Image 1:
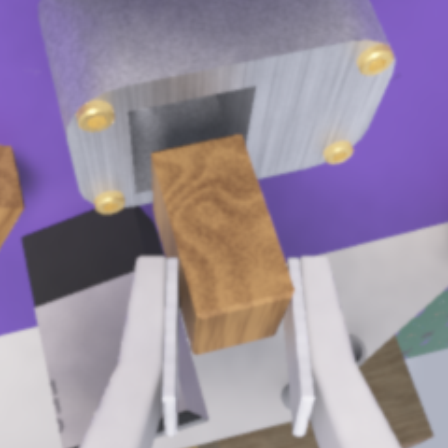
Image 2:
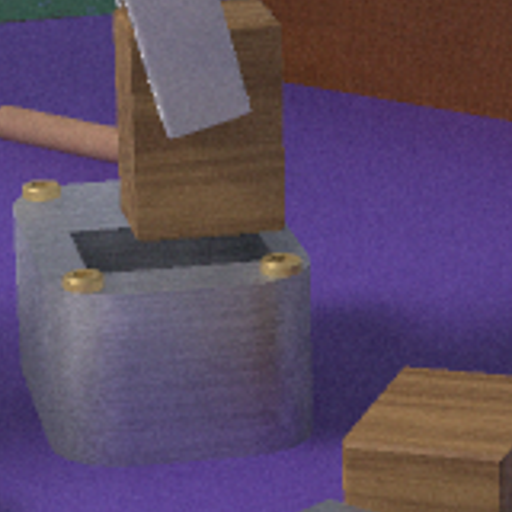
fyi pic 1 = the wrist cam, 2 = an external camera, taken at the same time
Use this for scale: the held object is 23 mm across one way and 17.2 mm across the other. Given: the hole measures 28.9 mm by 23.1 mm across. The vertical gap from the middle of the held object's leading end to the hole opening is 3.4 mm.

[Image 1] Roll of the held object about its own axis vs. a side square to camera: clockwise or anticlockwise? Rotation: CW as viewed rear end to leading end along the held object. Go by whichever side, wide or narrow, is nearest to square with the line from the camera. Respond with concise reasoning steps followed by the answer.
Across its leading end, its midline runs from [155, 181] to [231, 164]
Square to the camera, that would run from [155, 184] to [231, 161]
So it's rolled about 10° clockwise
=> clockwise
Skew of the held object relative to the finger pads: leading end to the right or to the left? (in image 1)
left
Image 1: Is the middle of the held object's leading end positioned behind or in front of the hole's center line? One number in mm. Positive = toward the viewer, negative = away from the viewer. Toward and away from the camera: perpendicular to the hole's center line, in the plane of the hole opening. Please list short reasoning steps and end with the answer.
Image 1: leading end at [193, 173], hole at [190, 144]
Image 2: leading end at [201, 222], hole at [170, 245]
Let g be the gap along the axis, d the offset away from image 1's camera, and s the offset to the right in image 1
s ≈ -1.1 mm
In image 1 it looks 5.4 mm out along the axis: 0.85 g + 0.52 d = 5.4
In image 2 it looks 5.0 mm across the axis (right is positive): 0.94 d - 0.33 s = 5.0
Solving: g = 3.3 mm, d = 4.9 mm
=> -4.9
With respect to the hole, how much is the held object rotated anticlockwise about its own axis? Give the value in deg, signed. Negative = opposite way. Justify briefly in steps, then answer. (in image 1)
Across its leading end, its midline runs from [155, 181] to [231, 164]
Matched to the hole, that would run from [155, 181] to [231, 164]
So it's rolled about 0°
=> 0
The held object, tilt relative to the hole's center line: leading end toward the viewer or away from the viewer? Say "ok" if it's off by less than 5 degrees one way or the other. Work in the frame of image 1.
ok
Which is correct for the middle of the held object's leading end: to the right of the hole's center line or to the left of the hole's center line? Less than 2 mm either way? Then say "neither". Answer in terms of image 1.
neither
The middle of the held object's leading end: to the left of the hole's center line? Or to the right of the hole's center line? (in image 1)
left
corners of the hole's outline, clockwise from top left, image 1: [127, 111], [256, 85], [241, 170], [135, 193]
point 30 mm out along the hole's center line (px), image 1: [234, 285]
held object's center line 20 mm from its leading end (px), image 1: [221, 263]
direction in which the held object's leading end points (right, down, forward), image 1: [-0.26, -0.90, 0.35]
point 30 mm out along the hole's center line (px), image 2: [164, 57]
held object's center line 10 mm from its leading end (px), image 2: [200, 160]
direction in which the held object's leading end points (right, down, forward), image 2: [0.06, 0.94, 0.34]
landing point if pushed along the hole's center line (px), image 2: [202, 243]
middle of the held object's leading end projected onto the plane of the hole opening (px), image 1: [189, 158]
